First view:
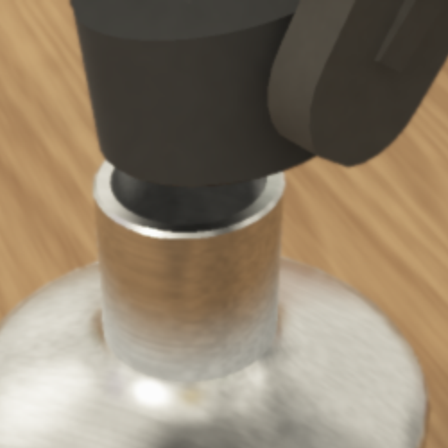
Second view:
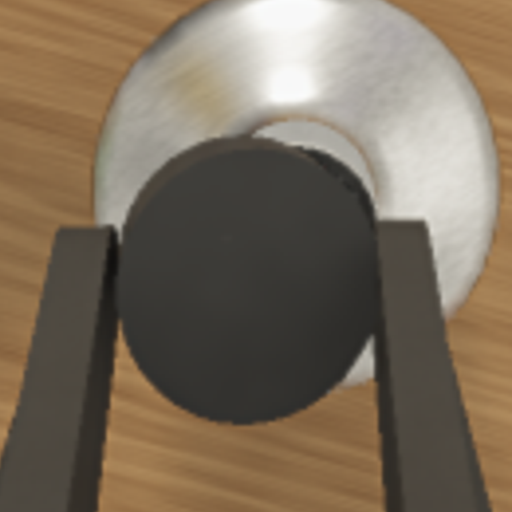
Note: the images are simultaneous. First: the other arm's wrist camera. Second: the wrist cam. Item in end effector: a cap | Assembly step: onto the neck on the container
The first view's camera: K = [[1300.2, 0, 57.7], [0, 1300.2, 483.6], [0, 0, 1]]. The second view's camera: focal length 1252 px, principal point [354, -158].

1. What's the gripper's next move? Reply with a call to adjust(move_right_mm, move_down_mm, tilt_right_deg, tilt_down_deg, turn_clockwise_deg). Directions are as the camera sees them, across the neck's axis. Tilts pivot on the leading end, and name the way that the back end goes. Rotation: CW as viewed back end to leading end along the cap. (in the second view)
adjust(5.2, -0.5, -9, 2, 0)
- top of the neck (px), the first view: [188, 178]
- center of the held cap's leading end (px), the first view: [227, 121]
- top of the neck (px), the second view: [293, 232]
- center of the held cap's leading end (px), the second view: [238, 256]
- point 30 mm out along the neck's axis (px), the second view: [287, 314]
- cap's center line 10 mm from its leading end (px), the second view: [248, 278]
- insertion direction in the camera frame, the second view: [-0.03, 0.09, 1.00]
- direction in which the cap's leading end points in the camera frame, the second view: [-0.18, 0.13, 0.98]
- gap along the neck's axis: 8.3 mm
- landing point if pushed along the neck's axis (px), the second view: [243, 237]
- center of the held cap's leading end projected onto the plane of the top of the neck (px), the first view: [226, 200]

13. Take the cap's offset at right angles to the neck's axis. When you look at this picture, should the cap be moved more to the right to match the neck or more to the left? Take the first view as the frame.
left
